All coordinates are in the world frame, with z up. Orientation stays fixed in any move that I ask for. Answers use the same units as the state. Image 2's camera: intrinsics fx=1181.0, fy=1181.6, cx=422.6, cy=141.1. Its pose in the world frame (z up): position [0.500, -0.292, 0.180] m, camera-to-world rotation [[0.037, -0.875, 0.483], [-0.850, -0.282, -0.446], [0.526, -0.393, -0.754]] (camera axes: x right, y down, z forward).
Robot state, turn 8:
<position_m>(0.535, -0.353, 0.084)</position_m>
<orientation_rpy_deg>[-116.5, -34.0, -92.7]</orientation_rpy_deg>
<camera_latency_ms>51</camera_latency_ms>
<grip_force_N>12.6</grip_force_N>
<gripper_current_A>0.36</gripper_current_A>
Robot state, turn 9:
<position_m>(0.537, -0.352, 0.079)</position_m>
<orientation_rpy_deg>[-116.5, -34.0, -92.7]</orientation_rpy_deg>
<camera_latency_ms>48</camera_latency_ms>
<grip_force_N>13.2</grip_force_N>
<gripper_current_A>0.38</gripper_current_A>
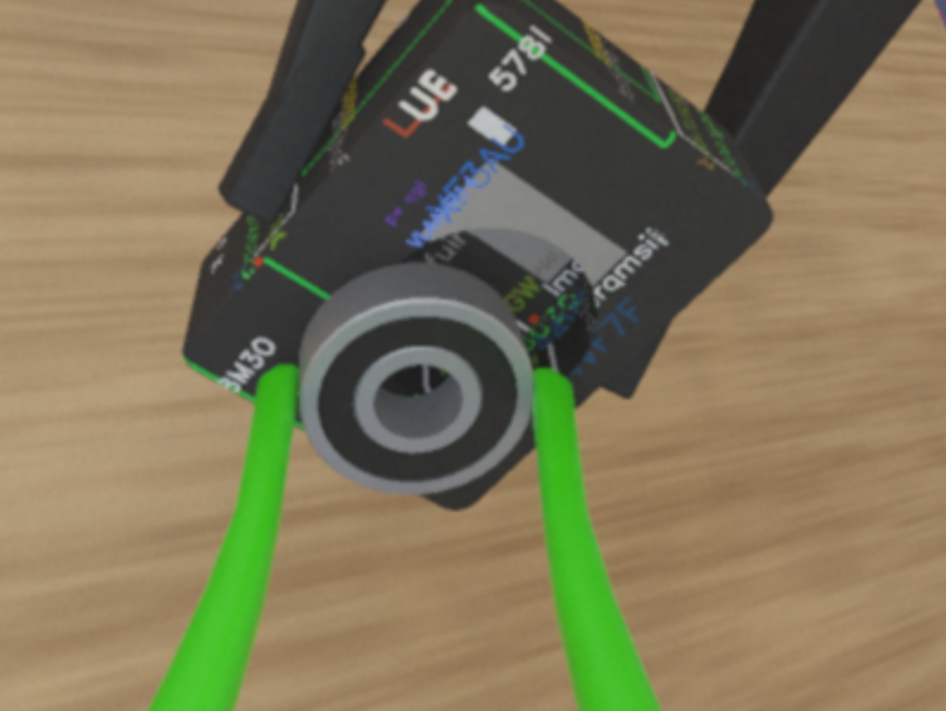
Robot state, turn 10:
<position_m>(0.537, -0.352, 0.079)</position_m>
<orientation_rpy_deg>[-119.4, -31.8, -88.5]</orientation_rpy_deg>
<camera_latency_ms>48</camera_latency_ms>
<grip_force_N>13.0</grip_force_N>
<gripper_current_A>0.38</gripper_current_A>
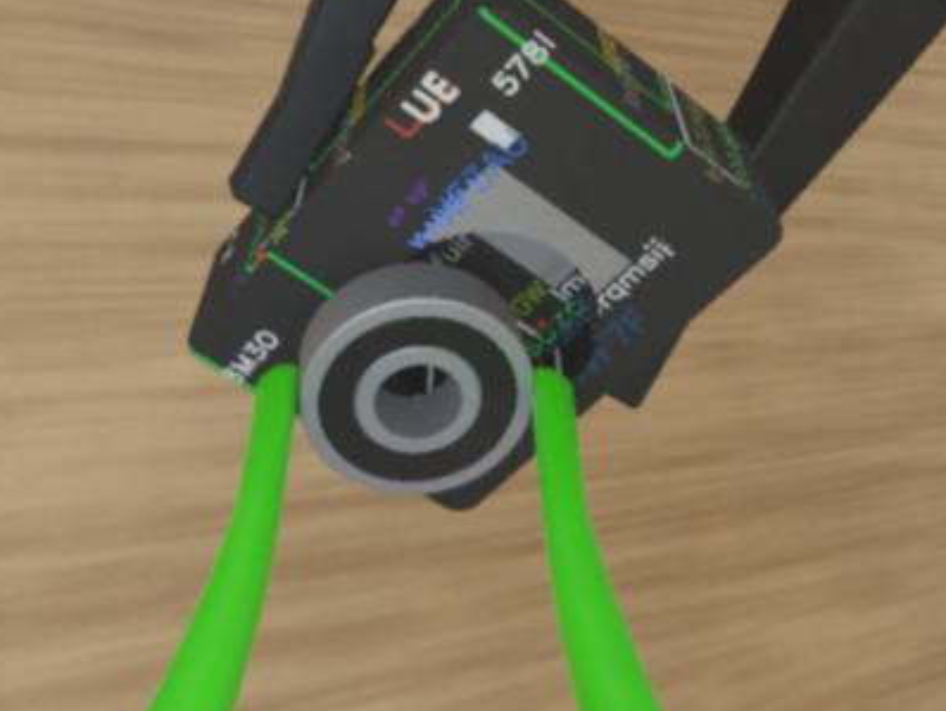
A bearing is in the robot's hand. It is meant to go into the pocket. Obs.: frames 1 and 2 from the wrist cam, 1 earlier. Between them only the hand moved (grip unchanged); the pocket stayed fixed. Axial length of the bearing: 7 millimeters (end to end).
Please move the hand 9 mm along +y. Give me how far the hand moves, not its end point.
(0.000, 0.009, 0.000)
